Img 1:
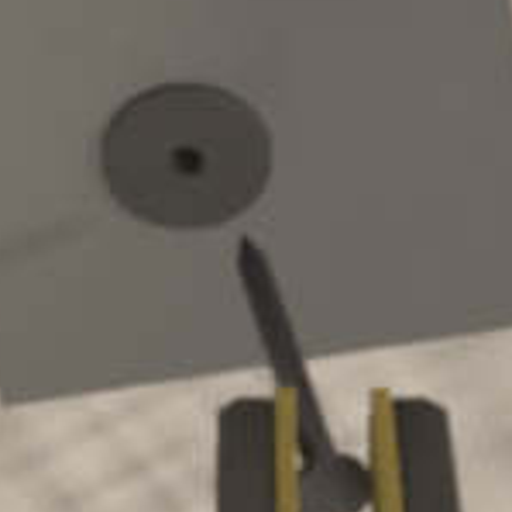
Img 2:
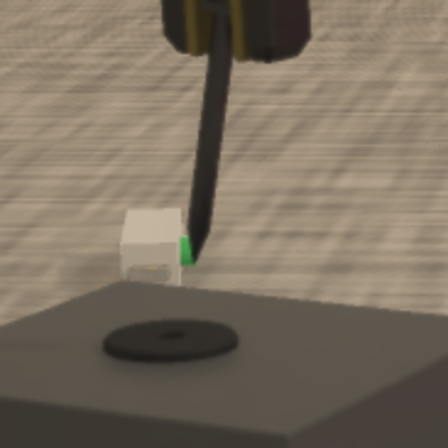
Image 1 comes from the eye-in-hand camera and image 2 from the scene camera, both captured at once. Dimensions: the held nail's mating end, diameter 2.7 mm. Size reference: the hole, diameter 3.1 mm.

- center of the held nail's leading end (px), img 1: (242,235)
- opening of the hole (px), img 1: (186,163)
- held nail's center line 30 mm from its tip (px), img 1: (329,486)
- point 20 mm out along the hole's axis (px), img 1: (178,309)
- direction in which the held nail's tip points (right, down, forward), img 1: [-0.21, -0.43, 0.88]
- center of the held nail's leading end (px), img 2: (194,262)
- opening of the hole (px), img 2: (170,334)
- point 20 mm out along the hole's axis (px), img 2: (162,163)
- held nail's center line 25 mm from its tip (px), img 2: (221,50)
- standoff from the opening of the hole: 9.3 mm
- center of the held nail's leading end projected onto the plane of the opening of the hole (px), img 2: (197,342)
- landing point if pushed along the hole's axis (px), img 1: (242,171)

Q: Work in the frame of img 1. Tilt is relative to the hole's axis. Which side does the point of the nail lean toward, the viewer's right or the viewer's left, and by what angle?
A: The viewer's left, 12°

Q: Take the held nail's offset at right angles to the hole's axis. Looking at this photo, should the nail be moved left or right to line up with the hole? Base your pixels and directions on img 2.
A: It should be moved left.

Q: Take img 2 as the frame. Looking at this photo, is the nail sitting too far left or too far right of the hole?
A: It's sitting too far right.
